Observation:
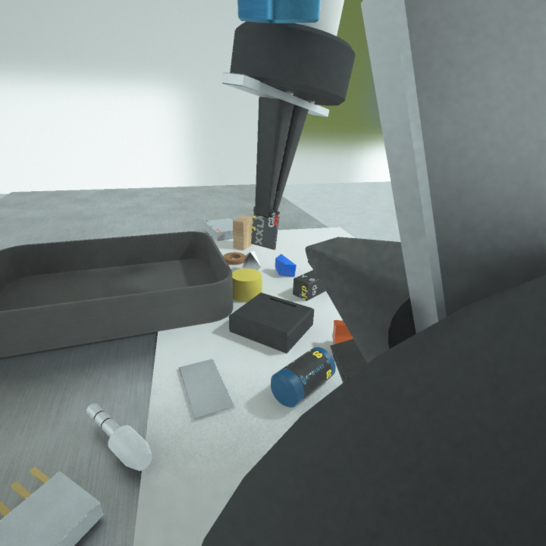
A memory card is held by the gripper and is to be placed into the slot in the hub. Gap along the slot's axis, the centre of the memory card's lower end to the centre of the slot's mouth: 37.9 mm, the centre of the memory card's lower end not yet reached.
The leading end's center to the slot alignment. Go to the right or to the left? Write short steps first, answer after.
Leading end at (262, 246), slot at (282, 302)
Gap along the axis ≈ 37.9 mm
Pushed straight in, it lands at (262, 286)
Its miss has a component of 20.7 px to the left
Scale that way ≈ 1.17 px/mm
Offset = 20.7 / 1.17 = 17.7 mm
Answer: right

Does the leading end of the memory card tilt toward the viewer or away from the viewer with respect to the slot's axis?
toward

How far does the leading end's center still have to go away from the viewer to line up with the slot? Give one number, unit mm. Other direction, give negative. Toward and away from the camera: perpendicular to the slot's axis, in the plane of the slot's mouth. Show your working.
Leading end at (262, 246), slot at (282, 302)
Gap along the axis ≈ 37.9 mm
Pushed straight in, it lands at (262, 286)
Its miss has a component of 15.1 px away from the viewer
Scale that way ≈ 0.55 px/mm
Offset = 15.1 / 0.55 = 27.5 mm
Answer: -27.5

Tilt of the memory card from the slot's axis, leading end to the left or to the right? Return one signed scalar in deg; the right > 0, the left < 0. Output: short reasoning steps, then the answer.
Leading end at (262, 246)
20 mm back along its center line: (265, 223)
If it were straight, that would be at (263, 223)
The difference has a component of 2.0 px to the right
At about 1.21 px/mm, that's 2.0 / 1.21 = 1.7 mm
Its rear end leans asin(1.7 / 20) = 5° that way, so its leading end points to the left
Answer: -5

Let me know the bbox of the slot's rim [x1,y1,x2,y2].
[268, 297, 296, 307]

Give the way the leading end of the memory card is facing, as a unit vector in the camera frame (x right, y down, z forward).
[-0.11, 0.93, 0.34]
